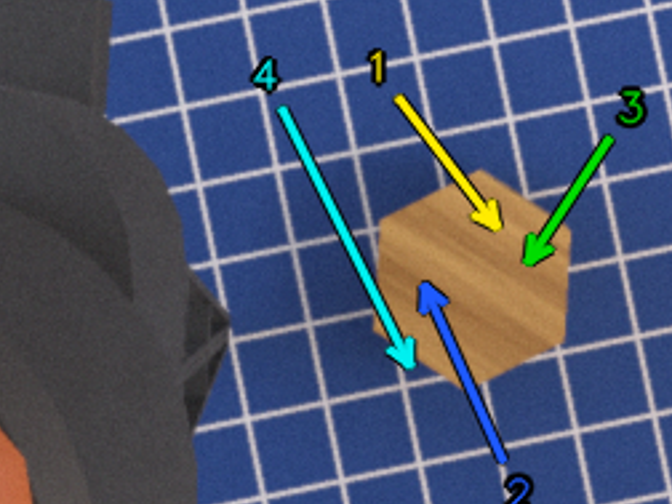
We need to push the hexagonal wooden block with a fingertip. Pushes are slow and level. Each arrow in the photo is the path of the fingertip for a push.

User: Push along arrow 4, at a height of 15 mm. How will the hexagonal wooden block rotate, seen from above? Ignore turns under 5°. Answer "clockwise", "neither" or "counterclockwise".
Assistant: counterclockwise
